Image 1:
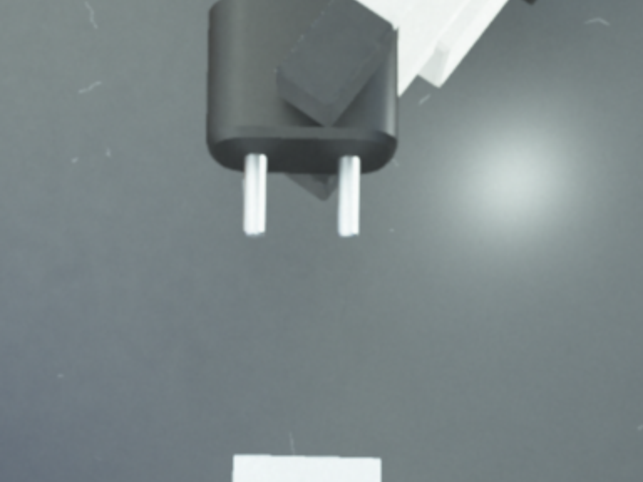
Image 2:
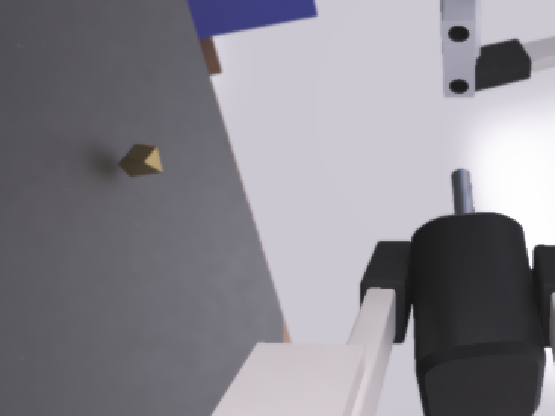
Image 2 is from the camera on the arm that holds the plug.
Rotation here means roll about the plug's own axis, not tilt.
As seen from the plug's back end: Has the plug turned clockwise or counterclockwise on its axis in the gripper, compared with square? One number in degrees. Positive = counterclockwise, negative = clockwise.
2

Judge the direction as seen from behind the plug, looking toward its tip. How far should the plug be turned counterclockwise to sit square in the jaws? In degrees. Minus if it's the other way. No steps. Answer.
-2
